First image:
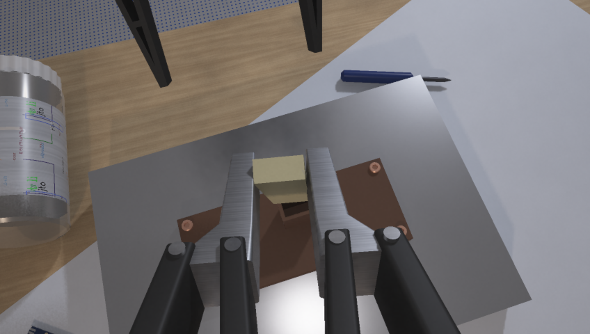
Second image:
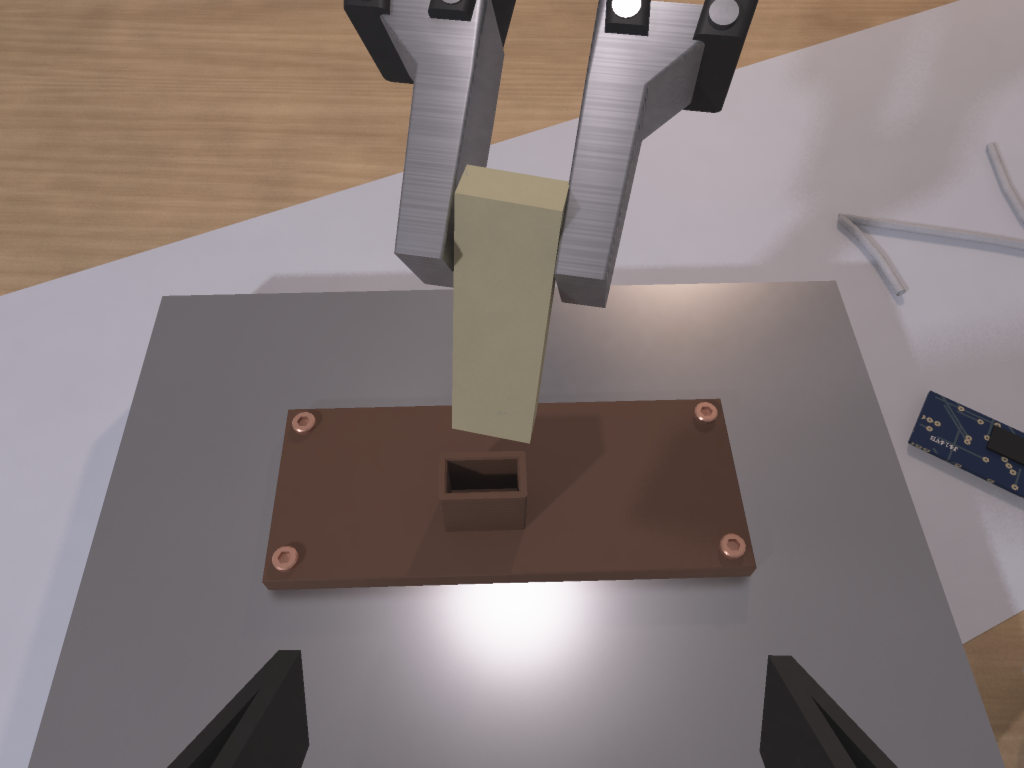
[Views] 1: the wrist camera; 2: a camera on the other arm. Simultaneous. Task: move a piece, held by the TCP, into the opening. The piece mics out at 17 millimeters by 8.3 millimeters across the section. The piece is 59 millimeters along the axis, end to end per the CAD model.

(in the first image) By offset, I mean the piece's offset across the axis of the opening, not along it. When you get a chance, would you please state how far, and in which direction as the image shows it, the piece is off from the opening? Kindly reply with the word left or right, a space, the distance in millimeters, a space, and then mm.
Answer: left 3 mm
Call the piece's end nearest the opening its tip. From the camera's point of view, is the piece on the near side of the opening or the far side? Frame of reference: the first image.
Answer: The near side.
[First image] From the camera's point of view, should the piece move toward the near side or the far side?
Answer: Toward the far side.
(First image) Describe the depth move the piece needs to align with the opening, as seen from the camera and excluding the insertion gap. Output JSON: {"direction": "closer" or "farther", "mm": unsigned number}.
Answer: {"direction": "farther", "mm": 1}
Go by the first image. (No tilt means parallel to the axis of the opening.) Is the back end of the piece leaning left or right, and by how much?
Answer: Left, 2°
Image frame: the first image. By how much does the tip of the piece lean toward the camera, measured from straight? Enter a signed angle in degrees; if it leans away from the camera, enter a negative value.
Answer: -9°
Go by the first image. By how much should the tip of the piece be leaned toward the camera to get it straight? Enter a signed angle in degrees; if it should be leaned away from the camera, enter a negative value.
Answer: 9°
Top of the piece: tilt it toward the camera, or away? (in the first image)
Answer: Away
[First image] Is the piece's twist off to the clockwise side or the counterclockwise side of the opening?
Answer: clockwise
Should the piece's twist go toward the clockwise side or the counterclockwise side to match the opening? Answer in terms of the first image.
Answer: counterclockwise
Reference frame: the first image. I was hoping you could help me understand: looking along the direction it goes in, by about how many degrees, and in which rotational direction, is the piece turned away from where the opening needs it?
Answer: 13° clockwise
